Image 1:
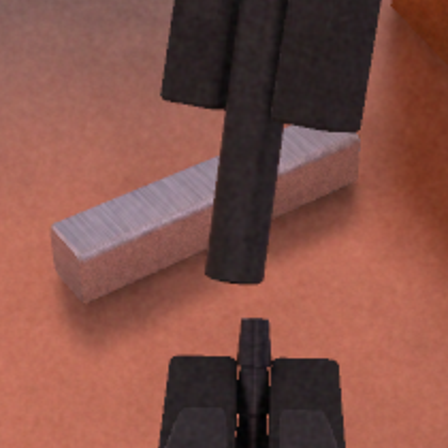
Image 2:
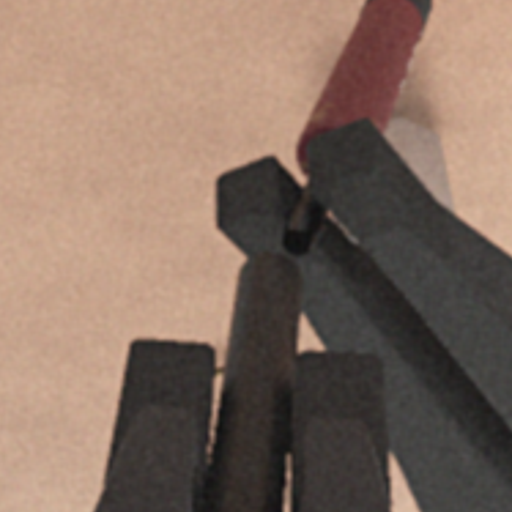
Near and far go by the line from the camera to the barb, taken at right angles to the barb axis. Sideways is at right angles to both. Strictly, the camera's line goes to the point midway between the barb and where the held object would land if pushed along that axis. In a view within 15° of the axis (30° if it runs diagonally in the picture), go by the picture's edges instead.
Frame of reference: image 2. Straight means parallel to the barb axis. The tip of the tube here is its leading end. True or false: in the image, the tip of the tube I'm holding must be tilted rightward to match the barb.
True
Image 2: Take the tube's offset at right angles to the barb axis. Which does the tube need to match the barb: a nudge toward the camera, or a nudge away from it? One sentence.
It needs a nudge toward the camera.
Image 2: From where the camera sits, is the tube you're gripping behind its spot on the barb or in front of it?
Behind
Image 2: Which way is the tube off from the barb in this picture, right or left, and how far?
Left, 1 mm
